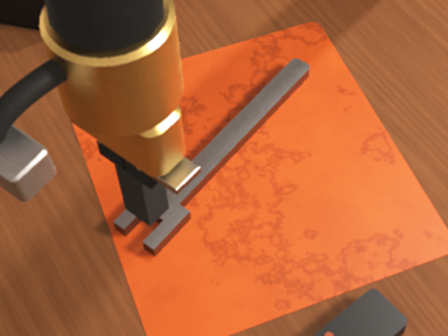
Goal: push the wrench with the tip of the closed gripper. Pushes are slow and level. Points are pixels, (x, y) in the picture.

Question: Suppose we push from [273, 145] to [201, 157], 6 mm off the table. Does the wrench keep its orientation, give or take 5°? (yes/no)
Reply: yes

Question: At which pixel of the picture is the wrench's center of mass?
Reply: [217, 154]

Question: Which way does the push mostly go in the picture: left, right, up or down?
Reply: left
